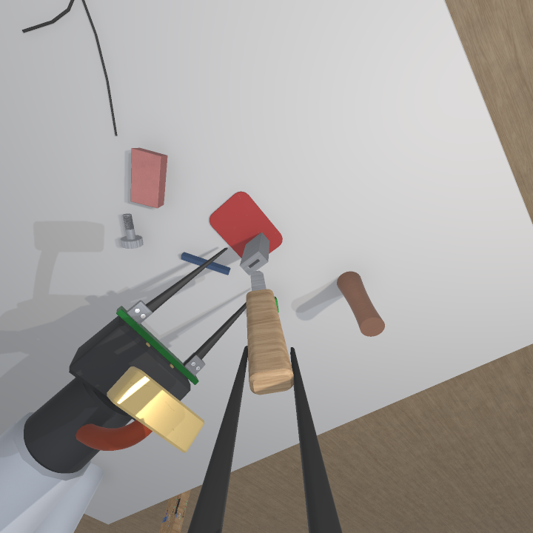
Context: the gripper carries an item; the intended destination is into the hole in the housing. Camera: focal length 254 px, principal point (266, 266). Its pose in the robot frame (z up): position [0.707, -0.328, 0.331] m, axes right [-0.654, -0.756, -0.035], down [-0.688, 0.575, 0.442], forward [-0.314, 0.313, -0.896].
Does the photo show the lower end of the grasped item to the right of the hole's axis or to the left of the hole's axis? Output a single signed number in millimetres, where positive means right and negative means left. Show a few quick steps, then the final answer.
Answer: Tip at (256, 271), hole at (253, 263)
Gap along the axis ≈ 8.7 mm
Pushed straight in, it lands at (257, 267)
Its miss has a component of 3.8 px right
Scale that way ≈ 0.97 px/mm
Offset = 3.8 / 0.97 = 3.9 mm
Answer: +3.9

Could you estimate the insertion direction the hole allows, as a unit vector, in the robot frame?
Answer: [0.00, 0.00, -1.00]

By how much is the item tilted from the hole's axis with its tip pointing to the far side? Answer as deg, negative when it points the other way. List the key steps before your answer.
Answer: Tip at (256, 271)
50 mm back along its center line: (259, 295)
If it were straight, that would be at (252, 299)
The difference has a component of 4.7 px to the near side
At about 1.02 px/mm, that's 4.7 / 1.02 = 4.6 mm
Its rear end leans asin(4.6 / 50) = 5° that way, so its tip points to the far side
Answer: +5

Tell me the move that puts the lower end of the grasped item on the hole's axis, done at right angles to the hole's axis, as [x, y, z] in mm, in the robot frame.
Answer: [5.4, -0.4, 0.0]

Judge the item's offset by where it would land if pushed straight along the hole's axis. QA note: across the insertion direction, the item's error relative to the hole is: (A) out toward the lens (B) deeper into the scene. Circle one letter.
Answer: B

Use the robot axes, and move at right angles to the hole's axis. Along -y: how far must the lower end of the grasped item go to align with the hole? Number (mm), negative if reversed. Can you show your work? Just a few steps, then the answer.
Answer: Move right ≈ -3.9 mm, along [-0.77, -0.64, 0.00]
Move to the far side ≈ -3.7 mm, along [-0.64, 0.77, 0.00]
y: -3.9 × -0.64 + -3.7 × 0.77 = -0.4 mm
Answer: +0.4

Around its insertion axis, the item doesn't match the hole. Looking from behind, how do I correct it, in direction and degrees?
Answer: Counter-clockwise by 33°

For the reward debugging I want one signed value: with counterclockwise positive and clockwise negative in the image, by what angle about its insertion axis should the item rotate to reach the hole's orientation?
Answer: 33°

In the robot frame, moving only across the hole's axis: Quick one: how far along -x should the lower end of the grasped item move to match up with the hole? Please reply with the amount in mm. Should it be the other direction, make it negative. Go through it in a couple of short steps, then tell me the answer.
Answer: Move right ≈ -3.9 mm, along [-0.77, -0.64, 0.00]
Move to the far side ≈ -3.7 mm, along [-0.64, 0.77, 0.00]
x: -3.9 × -0.77 + -3.7 × -0.64 = 5.4 mm
Answer: -5.4

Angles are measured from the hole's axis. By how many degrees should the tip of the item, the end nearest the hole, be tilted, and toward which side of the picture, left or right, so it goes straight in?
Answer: 6° to the right

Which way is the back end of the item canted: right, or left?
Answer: It's canted right.

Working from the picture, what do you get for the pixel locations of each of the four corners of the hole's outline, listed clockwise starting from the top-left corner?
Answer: (247, 266), (257, 259), (259, 261), (249, 268)

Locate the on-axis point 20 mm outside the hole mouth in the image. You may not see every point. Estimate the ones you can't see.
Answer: (252, 272)
